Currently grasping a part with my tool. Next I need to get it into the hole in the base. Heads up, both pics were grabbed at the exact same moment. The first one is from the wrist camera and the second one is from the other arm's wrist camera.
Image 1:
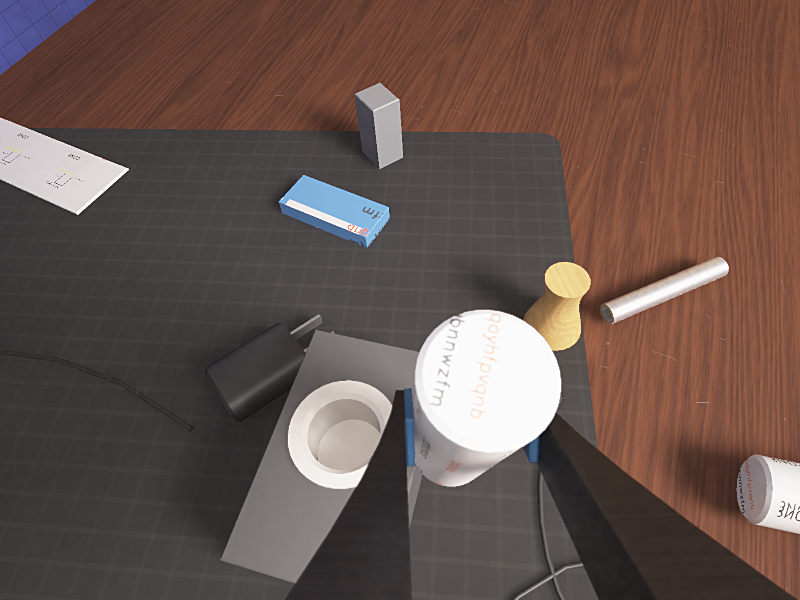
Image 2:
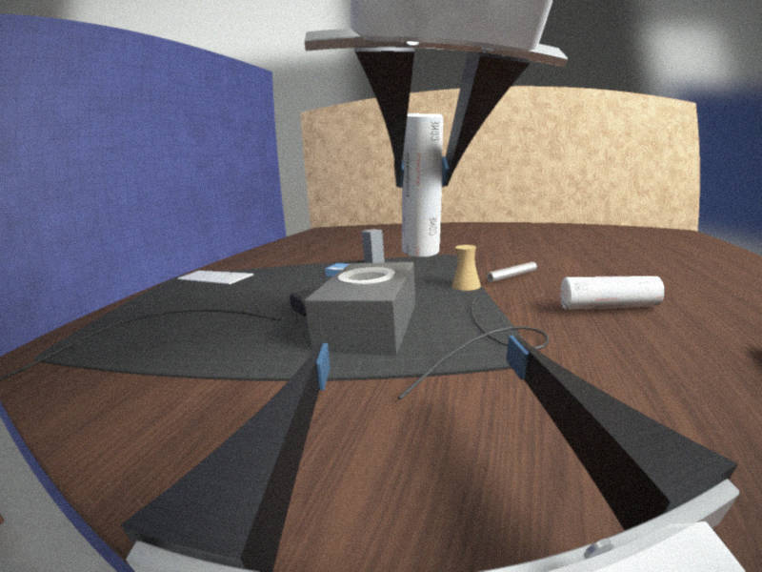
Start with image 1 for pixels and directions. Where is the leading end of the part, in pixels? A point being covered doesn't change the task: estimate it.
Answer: (449, 446)
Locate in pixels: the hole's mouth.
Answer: (343, 431)
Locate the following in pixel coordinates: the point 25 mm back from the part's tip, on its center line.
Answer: (455, 434)
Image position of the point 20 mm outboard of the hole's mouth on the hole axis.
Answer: (335, 410)
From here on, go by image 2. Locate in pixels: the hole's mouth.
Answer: (366, 274)
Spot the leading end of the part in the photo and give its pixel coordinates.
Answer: (420, 251)
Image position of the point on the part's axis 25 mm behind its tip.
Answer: (421, 217)
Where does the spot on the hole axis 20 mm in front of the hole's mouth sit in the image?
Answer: (364, 248)
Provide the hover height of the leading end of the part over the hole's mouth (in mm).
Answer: 17.0 mm
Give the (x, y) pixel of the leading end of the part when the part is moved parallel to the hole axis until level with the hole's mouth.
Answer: (421, 274)
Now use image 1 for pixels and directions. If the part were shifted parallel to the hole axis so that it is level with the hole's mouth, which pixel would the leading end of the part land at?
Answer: (448, 461)
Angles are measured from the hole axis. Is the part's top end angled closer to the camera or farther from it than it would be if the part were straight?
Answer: It's angled closer to the camera.
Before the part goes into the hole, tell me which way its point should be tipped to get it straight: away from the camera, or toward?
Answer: Toward
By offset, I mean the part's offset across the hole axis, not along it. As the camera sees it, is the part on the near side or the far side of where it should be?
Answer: the near side
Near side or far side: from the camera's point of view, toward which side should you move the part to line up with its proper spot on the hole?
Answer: Far side
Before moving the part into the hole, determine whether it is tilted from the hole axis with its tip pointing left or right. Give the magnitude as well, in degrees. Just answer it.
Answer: 0°
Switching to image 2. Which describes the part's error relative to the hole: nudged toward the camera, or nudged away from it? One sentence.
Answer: It's nudged toward the camera.
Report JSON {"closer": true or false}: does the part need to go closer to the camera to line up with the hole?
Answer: {"closer": false}
